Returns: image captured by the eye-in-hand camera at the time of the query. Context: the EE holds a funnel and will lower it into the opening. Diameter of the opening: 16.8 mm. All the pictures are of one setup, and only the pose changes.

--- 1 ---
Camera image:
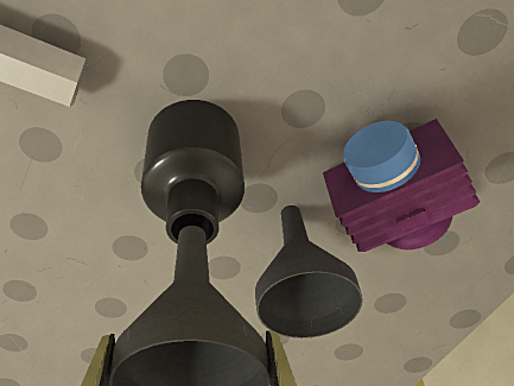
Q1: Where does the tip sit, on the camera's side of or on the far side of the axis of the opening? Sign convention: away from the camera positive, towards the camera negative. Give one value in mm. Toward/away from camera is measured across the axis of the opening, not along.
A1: 0.0

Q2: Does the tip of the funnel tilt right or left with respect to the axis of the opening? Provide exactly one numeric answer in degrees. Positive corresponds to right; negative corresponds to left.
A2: 0

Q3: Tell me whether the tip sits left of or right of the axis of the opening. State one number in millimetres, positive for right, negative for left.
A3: 0.0
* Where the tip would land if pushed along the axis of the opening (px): [192, 229]
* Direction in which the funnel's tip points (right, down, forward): [-0.02, -0.65, 0.76]

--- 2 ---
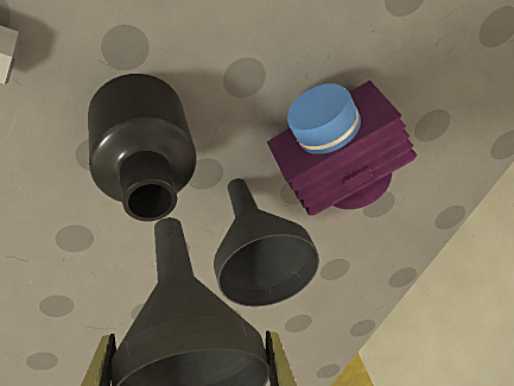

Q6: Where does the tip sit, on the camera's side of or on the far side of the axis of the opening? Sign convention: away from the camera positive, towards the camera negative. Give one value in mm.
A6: 7.5

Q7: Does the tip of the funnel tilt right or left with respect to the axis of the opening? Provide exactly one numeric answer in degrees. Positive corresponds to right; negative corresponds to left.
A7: 1

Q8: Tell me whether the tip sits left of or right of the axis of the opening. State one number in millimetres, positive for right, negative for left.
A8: 4.9
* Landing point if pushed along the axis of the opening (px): [165, 213]
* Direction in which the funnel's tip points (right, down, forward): [-0.17, -0.72, 0.67]

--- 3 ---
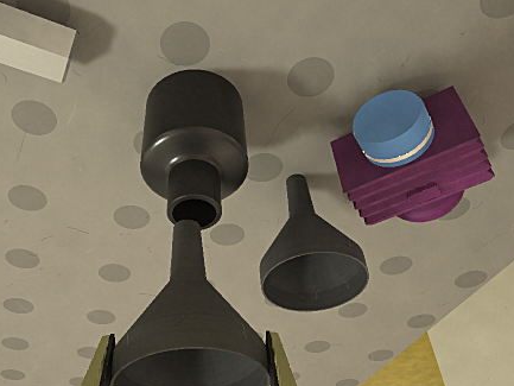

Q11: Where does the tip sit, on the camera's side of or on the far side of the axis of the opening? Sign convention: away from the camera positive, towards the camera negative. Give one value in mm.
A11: 6.0

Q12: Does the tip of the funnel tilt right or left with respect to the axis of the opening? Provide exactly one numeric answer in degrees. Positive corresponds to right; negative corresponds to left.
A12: -2

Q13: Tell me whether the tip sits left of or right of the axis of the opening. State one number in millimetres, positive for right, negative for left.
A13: -2.8
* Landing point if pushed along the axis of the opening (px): [186, 223]
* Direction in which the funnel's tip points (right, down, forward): [-0.05, -0.70, 0.71]

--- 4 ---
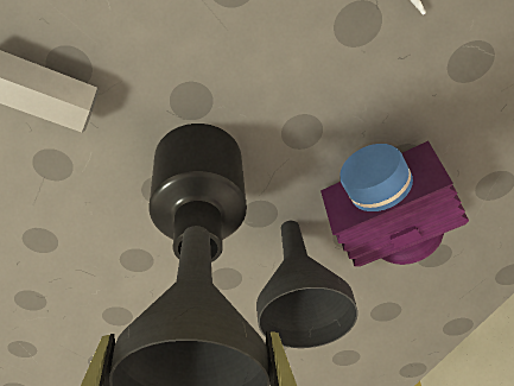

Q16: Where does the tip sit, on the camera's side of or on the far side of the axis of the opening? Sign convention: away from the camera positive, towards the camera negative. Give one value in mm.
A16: -15.6

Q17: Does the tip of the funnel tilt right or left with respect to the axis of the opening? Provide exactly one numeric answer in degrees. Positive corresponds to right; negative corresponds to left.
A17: 2

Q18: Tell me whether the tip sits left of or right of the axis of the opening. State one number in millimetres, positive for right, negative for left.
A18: -0.6
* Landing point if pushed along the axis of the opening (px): [196, 221]
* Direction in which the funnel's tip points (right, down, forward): [0.01, -0.65, 0.76]

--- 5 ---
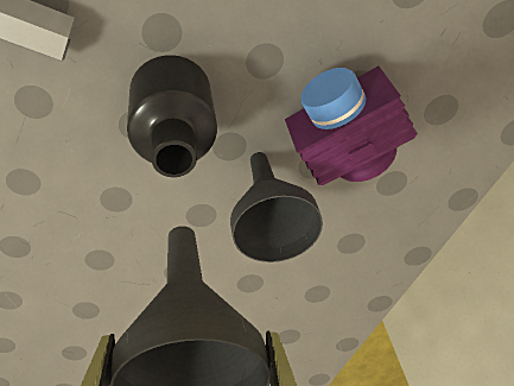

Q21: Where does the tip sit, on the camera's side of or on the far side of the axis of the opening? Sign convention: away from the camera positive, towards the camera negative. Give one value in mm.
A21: 1.0

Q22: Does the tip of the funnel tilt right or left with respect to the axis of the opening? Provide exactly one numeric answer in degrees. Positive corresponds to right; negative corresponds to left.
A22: 0

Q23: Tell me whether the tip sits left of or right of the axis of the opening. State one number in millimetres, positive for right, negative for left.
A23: 1.2
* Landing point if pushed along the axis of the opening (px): [177, 161]
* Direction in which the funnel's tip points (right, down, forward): [-0.09, -0.64, 0.76]

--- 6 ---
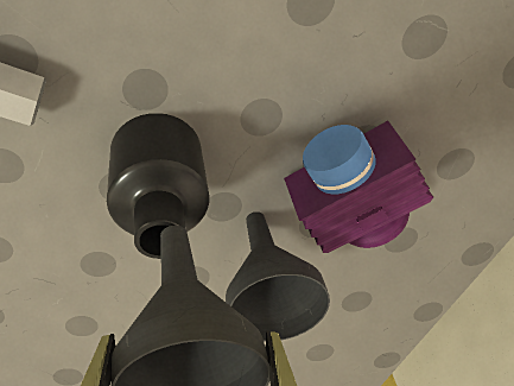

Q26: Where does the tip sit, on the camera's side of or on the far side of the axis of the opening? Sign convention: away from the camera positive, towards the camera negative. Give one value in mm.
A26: -5.7

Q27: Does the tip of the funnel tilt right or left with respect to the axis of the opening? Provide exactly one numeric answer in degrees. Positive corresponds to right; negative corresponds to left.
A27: -2

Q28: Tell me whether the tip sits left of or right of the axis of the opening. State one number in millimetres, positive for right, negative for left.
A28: 5.4
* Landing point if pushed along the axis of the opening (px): [173, 229]
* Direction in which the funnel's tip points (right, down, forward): [-0.14, -0.65, 0.75]

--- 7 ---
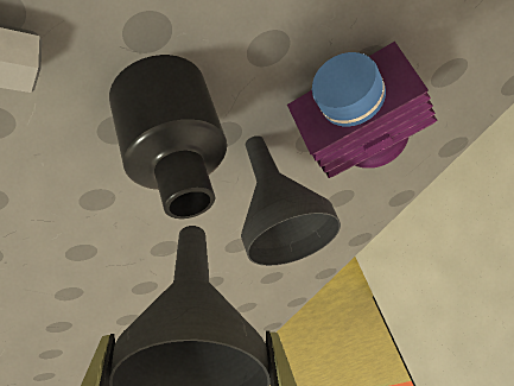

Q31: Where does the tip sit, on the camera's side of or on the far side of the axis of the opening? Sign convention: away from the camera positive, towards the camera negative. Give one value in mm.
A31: 4.0

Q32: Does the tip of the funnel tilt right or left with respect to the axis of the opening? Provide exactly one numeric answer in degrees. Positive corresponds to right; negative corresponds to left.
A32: 11

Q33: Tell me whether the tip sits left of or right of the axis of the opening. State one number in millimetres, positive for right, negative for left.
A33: -2.5
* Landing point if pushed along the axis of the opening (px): [185, 211]
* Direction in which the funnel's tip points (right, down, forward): [-0.02, -0.65, 0.76]

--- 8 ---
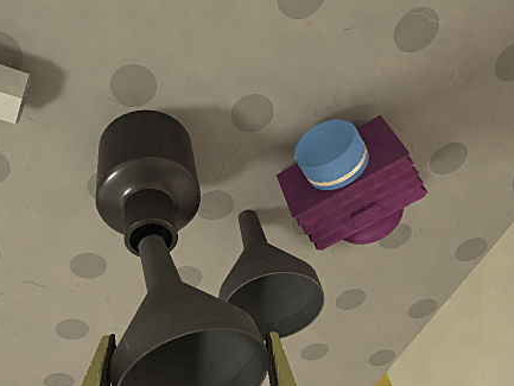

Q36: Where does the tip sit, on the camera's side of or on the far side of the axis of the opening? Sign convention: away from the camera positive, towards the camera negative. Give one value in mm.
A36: 2.0

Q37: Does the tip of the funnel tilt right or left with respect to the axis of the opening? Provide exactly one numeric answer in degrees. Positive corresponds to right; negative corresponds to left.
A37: -9

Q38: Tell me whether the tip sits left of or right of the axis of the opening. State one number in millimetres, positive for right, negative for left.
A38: 0.0
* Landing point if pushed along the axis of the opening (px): [151, 243]
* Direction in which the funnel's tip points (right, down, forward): [-0.28, -0.57, 0.77]
